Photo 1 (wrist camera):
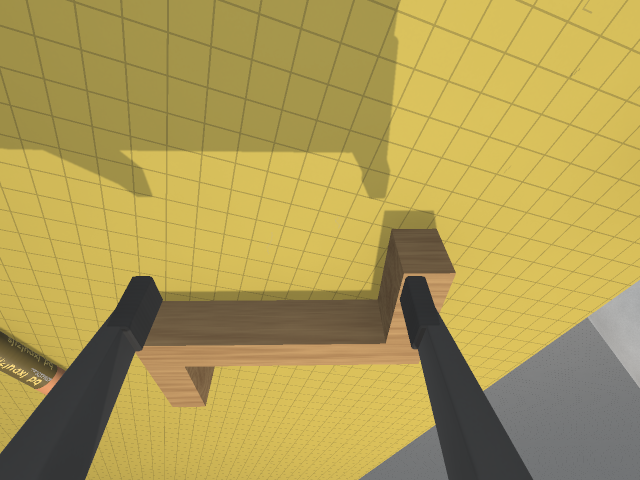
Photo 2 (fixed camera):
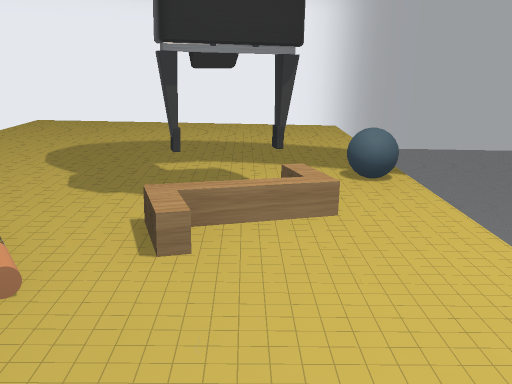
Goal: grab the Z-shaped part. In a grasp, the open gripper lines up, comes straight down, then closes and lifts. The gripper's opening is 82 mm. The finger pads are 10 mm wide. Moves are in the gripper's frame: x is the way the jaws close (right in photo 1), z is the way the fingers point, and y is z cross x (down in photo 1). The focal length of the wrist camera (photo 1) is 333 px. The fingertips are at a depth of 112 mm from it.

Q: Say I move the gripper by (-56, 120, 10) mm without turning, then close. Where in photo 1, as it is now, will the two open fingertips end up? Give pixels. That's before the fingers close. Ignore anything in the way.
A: (129, 407) and (268, 405)

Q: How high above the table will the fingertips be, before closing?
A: 30 mm

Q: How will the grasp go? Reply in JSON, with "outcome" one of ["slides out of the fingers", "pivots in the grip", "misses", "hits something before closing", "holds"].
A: {"outcome": "misses"}
